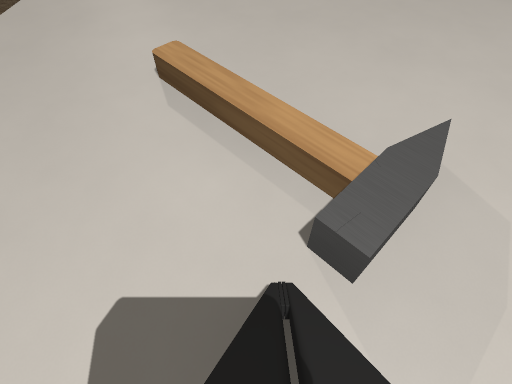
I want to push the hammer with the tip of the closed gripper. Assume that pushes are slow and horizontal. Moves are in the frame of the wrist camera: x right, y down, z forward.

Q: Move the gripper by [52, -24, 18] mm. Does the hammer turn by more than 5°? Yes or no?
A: Yes
